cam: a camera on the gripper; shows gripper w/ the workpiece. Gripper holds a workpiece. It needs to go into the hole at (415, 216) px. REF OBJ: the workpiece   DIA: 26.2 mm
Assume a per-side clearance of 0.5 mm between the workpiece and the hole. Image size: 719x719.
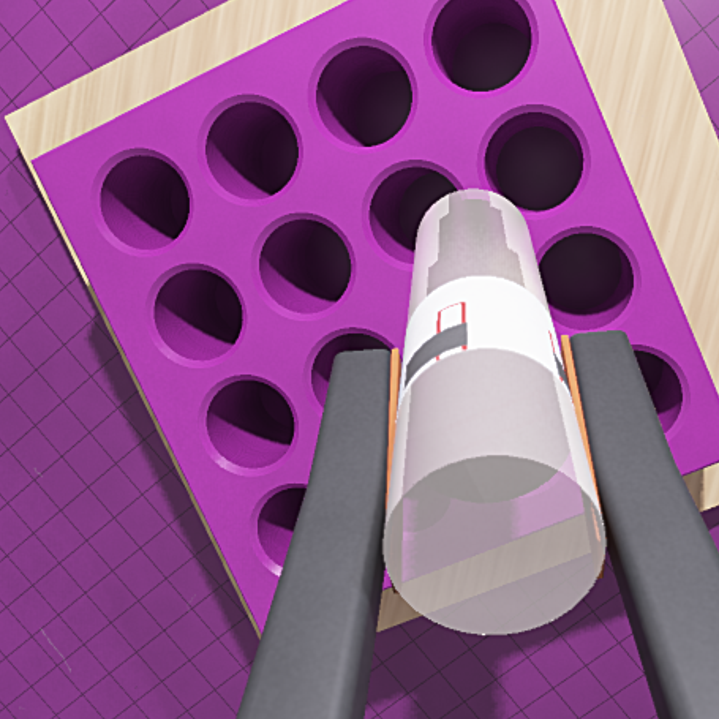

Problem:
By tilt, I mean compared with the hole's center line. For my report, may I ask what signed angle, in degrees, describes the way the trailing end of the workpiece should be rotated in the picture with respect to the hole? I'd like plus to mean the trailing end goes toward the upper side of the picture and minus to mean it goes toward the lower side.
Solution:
+16.1°
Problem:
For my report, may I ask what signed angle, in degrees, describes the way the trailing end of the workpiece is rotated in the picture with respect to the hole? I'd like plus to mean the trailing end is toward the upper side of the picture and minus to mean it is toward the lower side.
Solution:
-16.1°
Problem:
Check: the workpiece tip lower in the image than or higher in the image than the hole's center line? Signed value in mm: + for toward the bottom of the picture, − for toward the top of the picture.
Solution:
5.4
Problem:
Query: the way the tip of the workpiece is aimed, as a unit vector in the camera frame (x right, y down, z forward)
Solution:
[-0.01, -0.43, 0.90]
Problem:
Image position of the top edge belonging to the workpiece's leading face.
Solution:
[473, 193]
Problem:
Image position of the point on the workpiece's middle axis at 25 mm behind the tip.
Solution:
[475, 282]
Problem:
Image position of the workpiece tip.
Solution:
[473, 243]
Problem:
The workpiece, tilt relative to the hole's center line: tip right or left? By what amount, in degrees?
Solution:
6.6° left
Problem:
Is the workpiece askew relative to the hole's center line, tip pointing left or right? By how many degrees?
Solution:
6.6° left
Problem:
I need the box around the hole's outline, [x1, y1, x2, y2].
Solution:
[367, 166, 463, 264]
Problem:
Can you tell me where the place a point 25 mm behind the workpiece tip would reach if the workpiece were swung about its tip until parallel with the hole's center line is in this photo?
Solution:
[461, 249]
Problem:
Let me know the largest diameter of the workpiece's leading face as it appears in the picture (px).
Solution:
102
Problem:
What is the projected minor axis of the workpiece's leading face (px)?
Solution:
96
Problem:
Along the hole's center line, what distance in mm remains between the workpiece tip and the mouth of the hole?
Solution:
Can't tell exactly when looking along the axis: probably 22 to 48 mm. A side view would help.
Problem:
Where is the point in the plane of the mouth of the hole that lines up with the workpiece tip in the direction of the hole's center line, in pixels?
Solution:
[487, 236]
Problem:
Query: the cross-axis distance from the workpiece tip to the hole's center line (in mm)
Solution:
20.9
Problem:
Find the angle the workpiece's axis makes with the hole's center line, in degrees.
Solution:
17.4
